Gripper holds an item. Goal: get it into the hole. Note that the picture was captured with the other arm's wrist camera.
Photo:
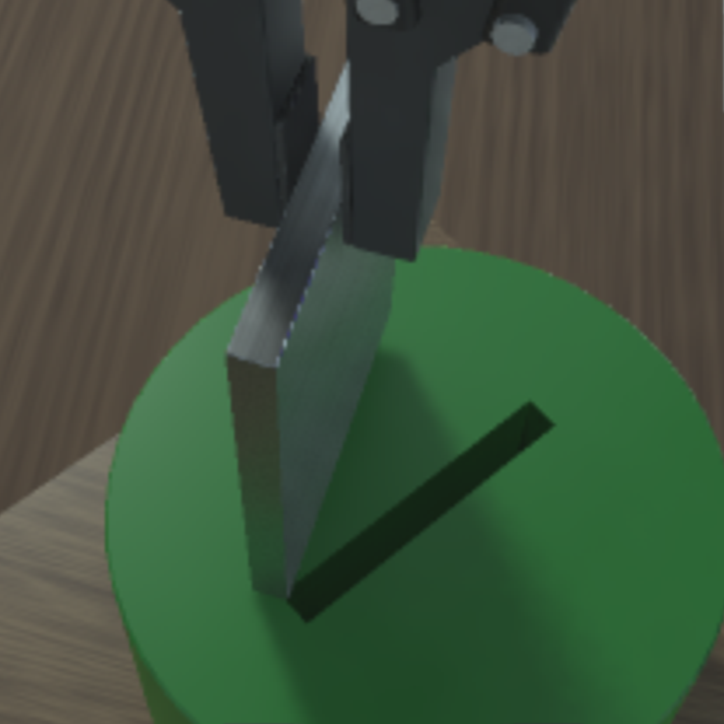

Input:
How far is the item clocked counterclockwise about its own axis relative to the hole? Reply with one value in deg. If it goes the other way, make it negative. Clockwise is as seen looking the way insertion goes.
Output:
+31

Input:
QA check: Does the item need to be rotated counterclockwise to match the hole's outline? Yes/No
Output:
No

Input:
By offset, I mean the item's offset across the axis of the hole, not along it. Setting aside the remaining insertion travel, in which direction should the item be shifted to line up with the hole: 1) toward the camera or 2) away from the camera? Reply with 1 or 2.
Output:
1

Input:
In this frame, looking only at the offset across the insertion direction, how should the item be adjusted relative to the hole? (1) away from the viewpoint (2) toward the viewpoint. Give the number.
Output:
2

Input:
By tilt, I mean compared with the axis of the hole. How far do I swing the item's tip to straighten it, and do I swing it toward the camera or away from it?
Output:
6°, toward the camera

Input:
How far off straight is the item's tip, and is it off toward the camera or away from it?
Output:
6°, away from the camera
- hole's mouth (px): (424, 506)
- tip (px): (324, 444)
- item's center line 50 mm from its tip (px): (327, 319)
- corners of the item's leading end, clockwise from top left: (358, 303), (390, 312), (286, 601), (251, 589)
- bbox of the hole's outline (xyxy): [280, 400, 556, 624]
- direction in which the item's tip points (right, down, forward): [-0.06, 0.47, 0.88]
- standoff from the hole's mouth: 3.1 mm
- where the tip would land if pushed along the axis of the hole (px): (324, 452)
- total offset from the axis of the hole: 22.0 mm
